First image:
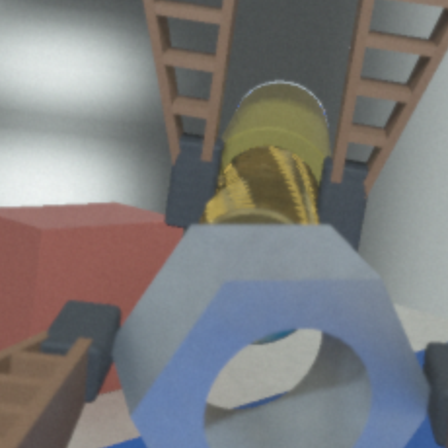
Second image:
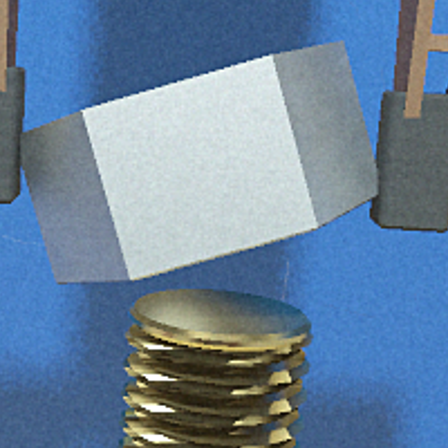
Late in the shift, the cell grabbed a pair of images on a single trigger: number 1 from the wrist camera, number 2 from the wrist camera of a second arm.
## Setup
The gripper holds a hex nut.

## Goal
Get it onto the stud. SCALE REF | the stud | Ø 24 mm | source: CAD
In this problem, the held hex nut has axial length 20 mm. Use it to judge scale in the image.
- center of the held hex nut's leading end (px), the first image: (248, 339)
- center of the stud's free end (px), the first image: (252, 278)
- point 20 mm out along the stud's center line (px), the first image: (244, 319)
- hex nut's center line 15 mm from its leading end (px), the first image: (277, 389)
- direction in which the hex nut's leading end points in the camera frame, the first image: [-0.23, -0.24, 0.94]
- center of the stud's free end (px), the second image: (220, 310)
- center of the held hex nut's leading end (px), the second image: (218, 239)
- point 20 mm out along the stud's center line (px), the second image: (233, 152)
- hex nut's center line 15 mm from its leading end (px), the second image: (187, 129)
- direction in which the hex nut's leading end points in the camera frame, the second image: [0.27, 0.96, 0.10]
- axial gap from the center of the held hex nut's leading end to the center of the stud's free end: 0.8 cm
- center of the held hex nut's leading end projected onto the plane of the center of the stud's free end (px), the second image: (213, 295)
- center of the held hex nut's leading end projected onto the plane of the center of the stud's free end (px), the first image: (251, 323)
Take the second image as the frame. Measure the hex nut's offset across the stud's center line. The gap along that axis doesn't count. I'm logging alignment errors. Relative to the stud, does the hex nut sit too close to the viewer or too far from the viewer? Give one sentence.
It sits too far from the viewer.
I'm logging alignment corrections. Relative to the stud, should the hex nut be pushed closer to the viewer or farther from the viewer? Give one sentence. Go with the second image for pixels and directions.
It should be pushed closer to the viewer.
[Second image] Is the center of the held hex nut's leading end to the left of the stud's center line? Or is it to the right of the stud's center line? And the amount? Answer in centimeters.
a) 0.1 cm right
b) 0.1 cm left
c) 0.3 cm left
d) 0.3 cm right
b
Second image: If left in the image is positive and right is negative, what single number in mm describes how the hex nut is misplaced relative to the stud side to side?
+1 mm
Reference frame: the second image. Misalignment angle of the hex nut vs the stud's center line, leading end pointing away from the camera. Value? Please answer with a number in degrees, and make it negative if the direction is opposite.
-4.8
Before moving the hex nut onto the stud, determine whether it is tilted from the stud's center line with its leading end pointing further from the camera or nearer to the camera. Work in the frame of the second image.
nearer
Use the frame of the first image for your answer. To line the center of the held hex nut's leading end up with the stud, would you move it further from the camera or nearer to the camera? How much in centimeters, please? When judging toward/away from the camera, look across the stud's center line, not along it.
0.7 cm nearer
